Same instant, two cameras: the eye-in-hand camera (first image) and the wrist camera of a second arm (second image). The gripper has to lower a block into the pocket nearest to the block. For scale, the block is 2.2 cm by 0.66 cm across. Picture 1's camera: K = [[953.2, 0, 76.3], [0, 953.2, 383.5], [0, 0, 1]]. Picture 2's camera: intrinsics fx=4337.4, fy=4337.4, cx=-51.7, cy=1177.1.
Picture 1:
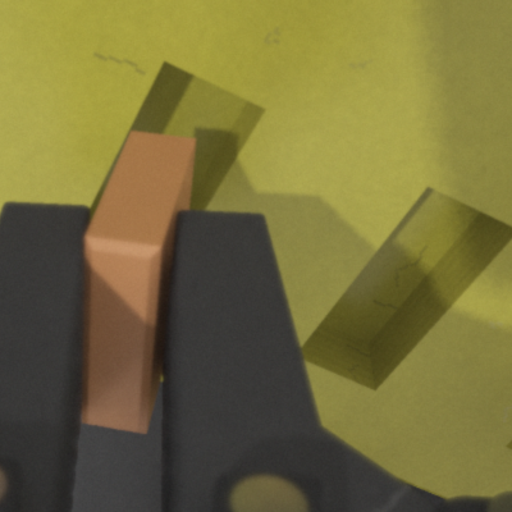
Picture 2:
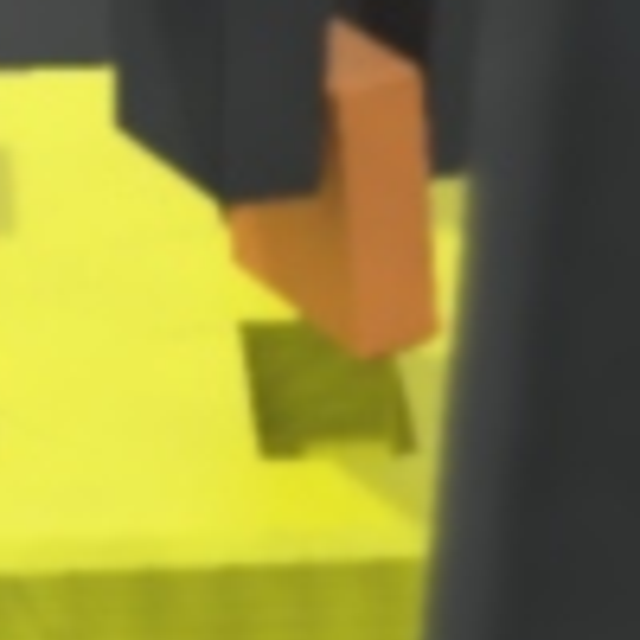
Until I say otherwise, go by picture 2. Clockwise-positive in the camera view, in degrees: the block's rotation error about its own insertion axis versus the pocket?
-22.3°
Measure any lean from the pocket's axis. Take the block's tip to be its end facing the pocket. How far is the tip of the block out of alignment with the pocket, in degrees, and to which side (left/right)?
5.4 degrees, right
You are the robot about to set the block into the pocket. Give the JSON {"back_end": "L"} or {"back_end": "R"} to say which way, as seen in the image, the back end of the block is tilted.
{"back_end": "L"}
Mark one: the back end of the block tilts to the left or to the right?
left
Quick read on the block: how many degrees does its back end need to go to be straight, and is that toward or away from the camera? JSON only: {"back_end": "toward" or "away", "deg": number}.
{"back_end": "away", "deg": 2.3}
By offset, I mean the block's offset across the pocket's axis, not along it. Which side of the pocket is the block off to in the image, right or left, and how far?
Right, 0.7 mm
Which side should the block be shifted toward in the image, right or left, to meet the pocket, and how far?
Left, 0.7 mm
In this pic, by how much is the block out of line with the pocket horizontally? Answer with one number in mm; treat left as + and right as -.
-0.7 mm
